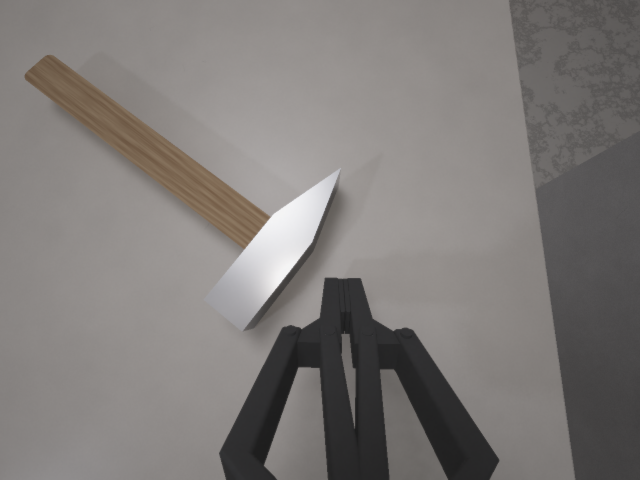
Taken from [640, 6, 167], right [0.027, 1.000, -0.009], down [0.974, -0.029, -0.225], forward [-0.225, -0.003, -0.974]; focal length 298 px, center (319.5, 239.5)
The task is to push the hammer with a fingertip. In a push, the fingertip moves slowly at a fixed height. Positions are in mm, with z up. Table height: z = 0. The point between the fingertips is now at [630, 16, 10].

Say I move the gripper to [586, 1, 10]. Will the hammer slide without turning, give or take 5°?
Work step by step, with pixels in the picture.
The push goes from [342, 289] to [311, 209].
In the picture, it goes mostly up.
The center of mass is at [261, 243].
The push's line passes right of the center of mass.
Pushing up, right of the center of mass, turns it counterclockwise.
Answer: No
